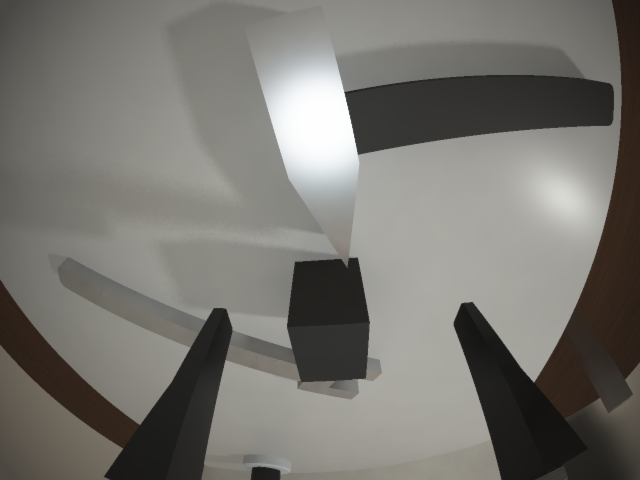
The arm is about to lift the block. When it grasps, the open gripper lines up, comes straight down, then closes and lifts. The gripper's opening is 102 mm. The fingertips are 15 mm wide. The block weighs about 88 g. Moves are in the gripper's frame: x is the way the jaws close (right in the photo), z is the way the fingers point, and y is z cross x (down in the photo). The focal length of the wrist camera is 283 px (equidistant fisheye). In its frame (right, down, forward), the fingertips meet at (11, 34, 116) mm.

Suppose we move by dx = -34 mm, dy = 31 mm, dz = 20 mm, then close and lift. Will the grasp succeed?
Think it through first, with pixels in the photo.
Open fingertips: (195, 326) and (371, 330)
Their height above the table: 35 mm
Way in: clear.
The fingers overlap it by 16 mm from their tips.
Width at the pads: 37 mm
Once gripped, the pads press on it head-on.
Weight: about 88 g
Center of mass: (330, 320), 2 mm horizontally from the middle of where it's gripped
The pads can hold that.
Answer: Yes

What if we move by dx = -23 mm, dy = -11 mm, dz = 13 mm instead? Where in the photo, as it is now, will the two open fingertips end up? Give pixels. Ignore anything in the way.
(186, 279) and (407, 279)

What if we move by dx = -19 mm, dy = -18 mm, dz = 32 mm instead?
(203, 244) and (408, 242)

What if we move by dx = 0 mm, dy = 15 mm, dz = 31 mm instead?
(248, 297) and (430, 293)

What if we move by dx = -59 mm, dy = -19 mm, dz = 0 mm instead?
(109, 280) and (327, 287)

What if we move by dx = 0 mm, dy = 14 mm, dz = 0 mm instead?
(235, 338) and (449, 332)

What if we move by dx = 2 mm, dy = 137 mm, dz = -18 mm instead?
(273, 450) and (405, 446)

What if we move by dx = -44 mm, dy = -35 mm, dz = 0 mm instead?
(120, 252) and (371, 251)
